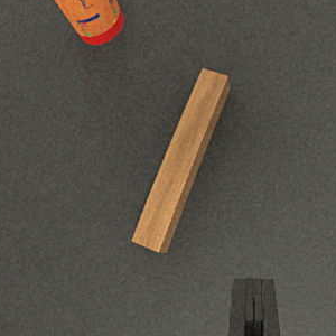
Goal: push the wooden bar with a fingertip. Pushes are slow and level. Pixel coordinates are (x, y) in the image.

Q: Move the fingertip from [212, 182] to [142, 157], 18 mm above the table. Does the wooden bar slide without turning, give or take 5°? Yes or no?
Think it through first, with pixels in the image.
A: In the image, it goes mostly left.
The center of mass is at [183, 159].
The push's line passes below the center of mass.
Pushing left, below the center of mass, turns it clockwise.
Answer: No
